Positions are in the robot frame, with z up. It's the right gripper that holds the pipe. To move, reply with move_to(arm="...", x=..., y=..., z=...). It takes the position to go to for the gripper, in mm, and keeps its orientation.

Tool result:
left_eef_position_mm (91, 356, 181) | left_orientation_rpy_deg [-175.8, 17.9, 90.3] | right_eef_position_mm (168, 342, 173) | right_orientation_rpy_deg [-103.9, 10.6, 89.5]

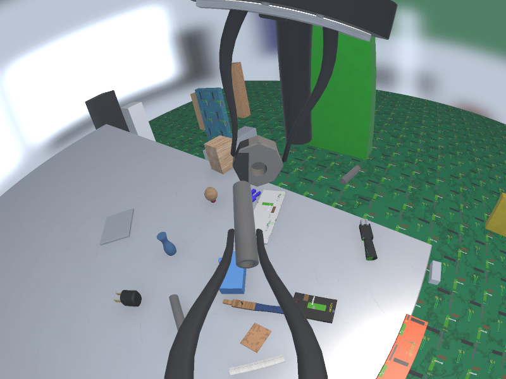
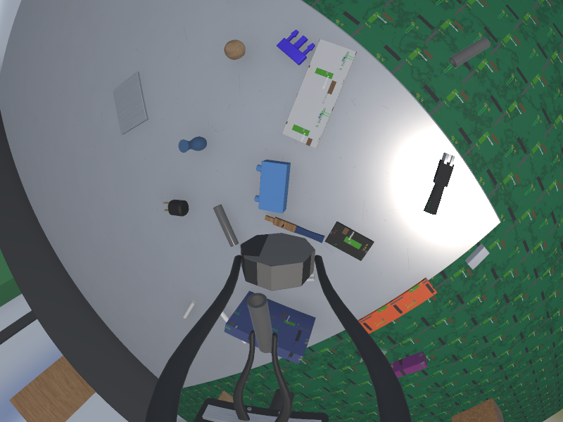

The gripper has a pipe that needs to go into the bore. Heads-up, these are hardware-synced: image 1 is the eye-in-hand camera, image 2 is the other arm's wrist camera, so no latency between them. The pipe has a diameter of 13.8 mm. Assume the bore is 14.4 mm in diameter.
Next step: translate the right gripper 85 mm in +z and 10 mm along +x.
move_to(arm="right", x=178, y=342, z=258)
